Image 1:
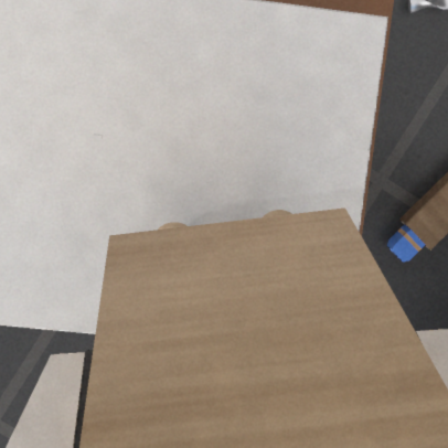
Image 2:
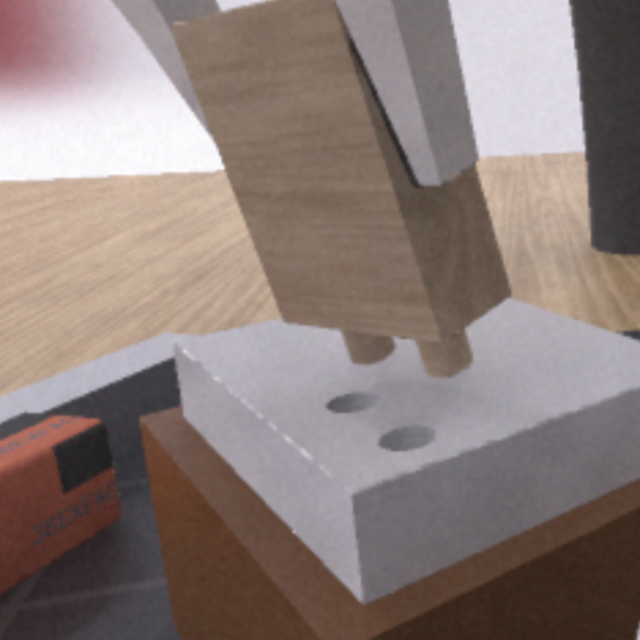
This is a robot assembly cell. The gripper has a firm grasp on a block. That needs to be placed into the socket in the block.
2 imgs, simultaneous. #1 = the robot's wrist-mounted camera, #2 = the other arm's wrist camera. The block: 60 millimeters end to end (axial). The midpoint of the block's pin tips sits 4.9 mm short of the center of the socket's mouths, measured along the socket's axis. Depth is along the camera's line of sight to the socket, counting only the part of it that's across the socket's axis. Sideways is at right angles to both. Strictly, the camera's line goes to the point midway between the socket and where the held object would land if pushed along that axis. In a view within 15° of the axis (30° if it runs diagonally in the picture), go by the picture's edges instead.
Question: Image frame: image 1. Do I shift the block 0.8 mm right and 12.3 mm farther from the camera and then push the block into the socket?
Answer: No. Tilt the block's rear end 8° right and 10° closer to the camera, pivoting on its leading end. Roll it 15° clockwise, as seen from its rear end. Then make that move, and slide it straight in.

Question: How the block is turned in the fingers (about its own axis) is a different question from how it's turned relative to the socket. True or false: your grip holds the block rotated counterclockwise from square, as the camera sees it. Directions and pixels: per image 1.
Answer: True

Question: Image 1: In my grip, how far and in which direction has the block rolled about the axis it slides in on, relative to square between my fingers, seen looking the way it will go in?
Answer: 3° counterclockwise
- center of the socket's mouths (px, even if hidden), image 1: (254, 281)
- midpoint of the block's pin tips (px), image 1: (226, 234)
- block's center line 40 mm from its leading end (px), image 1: (257, 401)
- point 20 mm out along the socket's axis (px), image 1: (277, 329)
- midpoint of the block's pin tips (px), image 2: (411, 361)
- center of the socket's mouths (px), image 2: (378, 419)
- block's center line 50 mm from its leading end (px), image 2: (312, 66)
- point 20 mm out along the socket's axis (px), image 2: (366, 294)
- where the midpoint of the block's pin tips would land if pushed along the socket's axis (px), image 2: (413, 388)
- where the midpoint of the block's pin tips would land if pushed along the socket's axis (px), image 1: (222, 226)

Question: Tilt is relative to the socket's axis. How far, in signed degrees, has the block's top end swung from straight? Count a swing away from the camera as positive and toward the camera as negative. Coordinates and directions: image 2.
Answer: -4°

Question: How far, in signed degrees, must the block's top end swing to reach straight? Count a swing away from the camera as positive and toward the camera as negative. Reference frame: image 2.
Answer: +4°
